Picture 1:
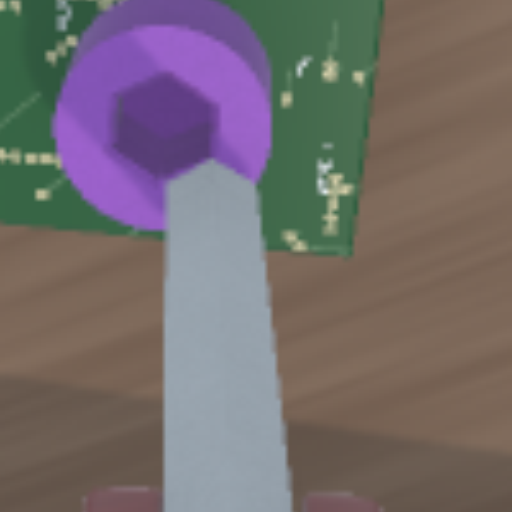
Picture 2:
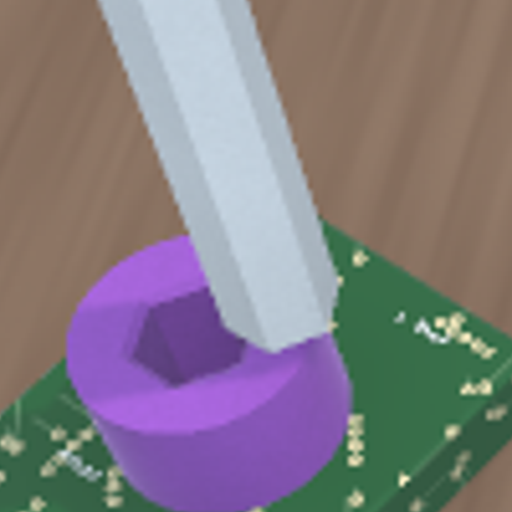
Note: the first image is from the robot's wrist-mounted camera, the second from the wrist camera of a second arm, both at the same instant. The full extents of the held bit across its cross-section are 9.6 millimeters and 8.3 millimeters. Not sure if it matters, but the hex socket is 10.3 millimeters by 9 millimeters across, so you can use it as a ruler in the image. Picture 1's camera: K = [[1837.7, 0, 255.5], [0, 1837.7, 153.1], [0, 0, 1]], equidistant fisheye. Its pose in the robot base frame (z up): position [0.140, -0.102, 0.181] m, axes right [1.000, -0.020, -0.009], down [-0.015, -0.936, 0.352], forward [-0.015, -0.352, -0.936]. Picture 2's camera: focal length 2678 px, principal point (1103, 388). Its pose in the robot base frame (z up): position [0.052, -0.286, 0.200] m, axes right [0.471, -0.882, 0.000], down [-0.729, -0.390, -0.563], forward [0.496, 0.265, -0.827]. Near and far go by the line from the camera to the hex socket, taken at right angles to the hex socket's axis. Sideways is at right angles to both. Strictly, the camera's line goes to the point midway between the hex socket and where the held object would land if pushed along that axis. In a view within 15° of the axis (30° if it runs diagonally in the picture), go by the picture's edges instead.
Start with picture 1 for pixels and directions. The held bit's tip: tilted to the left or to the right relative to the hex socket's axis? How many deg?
left, 2.8 degrees
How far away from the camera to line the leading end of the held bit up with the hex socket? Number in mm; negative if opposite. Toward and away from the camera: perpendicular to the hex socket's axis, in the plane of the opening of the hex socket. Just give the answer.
-6
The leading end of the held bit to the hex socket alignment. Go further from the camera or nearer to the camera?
nearer
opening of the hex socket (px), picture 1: (162, 130)
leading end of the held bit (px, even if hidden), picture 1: (210, 205)
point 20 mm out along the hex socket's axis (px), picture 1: (149, 212)
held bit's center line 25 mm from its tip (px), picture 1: (216, 322)
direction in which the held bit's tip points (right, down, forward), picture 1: [-0.04, -0.35, 0.93]
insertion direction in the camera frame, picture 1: [0.01, -0.35, 0.94]
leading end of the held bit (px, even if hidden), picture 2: (284, 310)
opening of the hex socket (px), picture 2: (191, 330)
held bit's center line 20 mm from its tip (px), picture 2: (226, 146)
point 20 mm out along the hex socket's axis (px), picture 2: (117, 177)
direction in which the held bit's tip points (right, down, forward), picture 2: [-0.02, 0.60, 0.80]
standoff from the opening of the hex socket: 2 mm
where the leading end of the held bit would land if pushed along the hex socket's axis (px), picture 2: (290, 324)
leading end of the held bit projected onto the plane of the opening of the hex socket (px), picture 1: (211, 197)
